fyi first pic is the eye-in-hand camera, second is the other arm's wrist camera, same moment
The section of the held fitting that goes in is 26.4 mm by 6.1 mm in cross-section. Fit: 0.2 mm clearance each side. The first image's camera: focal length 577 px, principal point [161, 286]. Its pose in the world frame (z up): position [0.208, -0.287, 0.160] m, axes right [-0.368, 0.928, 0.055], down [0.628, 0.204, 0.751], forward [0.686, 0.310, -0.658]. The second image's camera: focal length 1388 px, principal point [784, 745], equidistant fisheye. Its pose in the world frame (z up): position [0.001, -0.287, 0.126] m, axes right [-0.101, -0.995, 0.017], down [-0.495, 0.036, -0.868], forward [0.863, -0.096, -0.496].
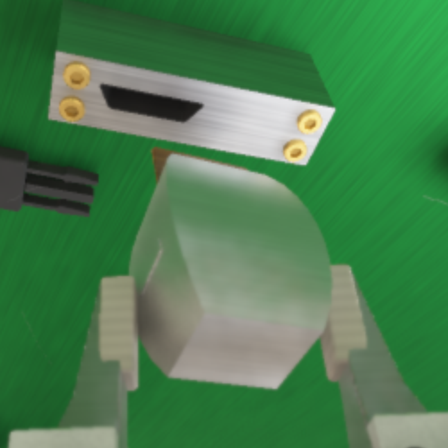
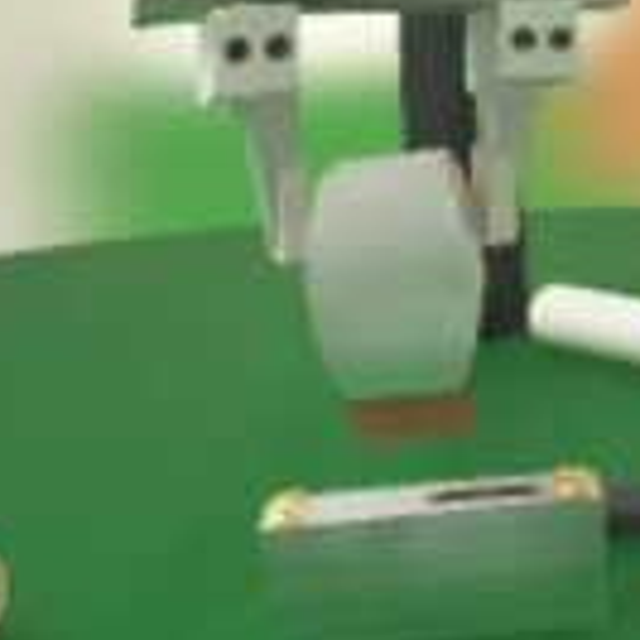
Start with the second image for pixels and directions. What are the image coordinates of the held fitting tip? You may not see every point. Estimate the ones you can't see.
[416, 434]
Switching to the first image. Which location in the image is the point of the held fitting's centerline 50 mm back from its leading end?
[234, 316]
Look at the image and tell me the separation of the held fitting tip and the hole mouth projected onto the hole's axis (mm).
12.0 mm
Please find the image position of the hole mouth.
[150, 104]
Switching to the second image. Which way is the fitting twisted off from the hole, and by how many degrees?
Clockwise, 5°
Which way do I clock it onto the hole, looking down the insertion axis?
Counterclockwise
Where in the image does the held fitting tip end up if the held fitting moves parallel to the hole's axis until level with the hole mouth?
[420, 487]
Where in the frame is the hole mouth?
[483, 493]
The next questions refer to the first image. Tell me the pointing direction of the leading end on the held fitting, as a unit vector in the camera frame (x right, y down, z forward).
[-0.10, -0.73, 0.68]
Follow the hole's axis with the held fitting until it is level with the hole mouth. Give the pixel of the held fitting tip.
[193, 139]
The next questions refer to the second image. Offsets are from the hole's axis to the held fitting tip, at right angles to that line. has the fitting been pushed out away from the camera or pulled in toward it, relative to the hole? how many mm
pushed out away from the camera, 7.8 mm
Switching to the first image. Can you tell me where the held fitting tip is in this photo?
[197, 167]
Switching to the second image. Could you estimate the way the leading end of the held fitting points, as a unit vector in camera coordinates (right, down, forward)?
[0.01, 0.84, 0.54]
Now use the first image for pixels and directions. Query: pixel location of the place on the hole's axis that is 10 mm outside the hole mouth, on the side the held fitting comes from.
[152, 127]
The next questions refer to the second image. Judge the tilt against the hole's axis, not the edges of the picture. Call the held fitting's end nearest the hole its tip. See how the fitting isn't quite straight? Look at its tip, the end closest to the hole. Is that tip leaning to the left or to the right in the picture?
Right
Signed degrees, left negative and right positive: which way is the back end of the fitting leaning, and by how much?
-2°
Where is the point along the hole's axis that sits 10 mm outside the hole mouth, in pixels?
[480, 448]
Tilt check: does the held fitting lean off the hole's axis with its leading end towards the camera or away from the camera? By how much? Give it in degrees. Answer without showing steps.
Away, 3°
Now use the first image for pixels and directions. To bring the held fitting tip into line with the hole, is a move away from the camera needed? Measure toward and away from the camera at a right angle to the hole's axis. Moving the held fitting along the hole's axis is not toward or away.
No
